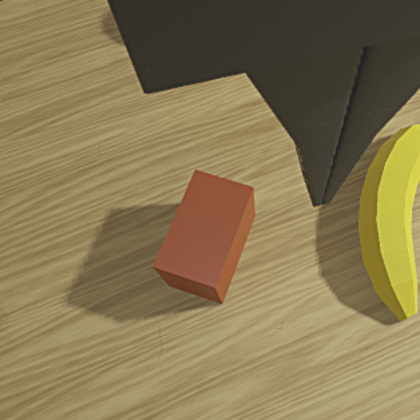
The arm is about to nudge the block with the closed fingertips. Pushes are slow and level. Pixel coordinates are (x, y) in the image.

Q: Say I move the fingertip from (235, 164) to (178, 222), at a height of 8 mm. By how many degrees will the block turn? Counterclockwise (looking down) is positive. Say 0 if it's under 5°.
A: 42
